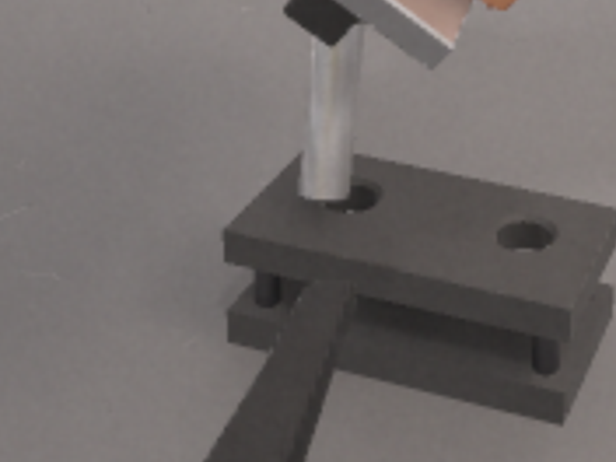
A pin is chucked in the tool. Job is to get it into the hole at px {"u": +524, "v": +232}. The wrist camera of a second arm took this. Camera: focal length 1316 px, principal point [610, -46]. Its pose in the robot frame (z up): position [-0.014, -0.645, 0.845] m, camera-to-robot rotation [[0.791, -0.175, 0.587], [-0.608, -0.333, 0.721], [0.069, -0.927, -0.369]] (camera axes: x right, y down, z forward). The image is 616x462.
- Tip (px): [323, 197]
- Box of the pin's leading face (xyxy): [301, 193, 345, 202]
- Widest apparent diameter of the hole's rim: 56 px
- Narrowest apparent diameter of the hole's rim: 32 px
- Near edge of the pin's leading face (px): [322, 202]
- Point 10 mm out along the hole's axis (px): [526, 185]
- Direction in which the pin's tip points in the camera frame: [-0.10, 0.99, 0.02]
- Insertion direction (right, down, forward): [-0.07, 0.93, 0.37]
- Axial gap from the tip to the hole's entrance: 3.0 mm
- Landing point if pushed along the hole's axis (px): [323, 211]

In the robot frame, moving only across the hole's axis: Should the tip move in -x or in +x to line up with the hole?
+x

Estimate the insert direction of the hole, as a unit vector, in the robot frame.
[0.00, 0.00, -1.00]

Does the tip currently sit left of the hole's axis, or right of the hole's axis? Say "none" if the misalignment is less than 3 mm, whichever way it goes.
Left

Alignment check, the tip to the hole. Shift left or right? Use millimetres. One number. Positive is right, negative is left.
37.1

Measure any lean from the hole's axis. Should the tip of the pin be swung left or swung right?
It should be swung right.

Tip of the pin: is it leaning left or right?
Left.

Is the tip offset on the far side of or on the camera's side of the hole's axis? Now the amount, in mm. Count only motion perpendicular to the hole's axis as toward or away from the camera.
7.5 mm to the far side

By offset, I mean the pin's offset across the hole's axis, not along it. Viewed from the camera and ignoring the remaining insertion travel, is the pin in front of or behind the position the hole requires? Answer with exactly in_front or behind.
behind

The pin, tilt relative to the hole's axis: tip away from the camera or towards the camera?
Towards

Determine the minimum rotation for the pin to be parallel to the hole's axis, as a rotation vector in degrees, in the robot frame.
[15, -14, 0]
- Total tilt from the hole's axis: 21°
